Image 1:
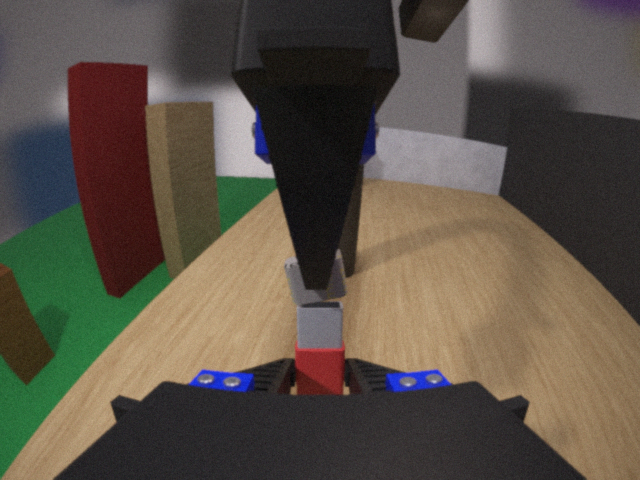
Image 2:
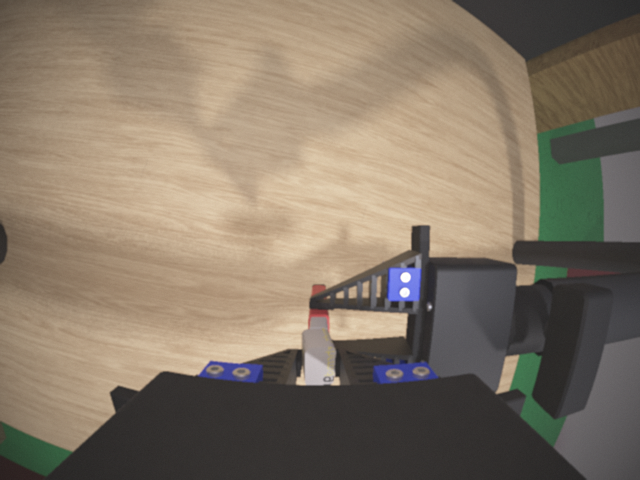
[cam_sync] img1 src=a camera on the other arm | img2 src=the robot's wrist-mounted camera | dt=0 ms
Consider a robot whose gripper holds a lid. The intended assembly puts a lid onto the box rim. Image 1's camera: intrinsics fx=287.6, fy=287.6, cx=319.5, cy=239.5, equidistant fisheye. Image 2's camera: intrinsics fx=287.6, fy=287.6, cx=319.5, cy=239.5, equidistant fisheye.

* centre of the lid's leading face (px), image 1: (320, 294)
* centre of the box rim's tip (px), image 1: (319, 304)
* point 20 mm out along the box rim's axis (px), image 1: (319, 256)
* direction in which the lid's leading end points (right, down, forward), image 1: [0.19, 0.95, 0.26]
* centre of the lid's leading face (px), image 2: (314, 347)
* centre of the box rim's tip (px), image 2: (318, 344)
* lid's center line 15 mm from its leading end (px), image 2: (319, 366)
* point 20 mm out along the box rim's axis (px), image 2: (318, 362)
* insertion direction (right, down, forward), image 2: [0.00, -0.03, 1.00]
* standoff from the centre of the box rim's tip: 3.9 mm
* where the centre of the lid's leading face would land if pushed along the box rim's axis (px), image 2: (315, 344)
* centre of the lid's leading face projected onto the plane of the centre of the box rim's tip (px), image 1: (320, 303)
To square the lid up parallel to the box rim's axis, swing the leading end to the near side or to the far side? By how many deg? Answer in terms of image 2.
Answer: far side, 11 degrees
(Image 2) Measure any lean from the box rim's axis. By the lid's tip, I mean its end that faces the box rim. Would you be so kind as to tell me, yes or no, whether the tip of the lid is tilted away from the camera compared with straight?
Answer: No
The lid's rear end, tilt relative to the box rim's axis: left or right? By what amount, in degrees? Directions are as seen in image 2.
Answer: right, 9 degrees
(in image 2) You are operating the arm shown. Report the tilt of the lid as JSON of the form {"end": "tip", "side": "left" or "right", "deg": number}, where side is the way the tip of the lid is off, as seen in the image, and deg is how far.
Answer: {"end": "tip", "side": "left", "deg": 9}
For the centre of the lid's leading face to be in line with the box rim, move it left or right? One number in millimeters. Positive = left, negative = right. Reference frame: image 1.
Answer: 0.1
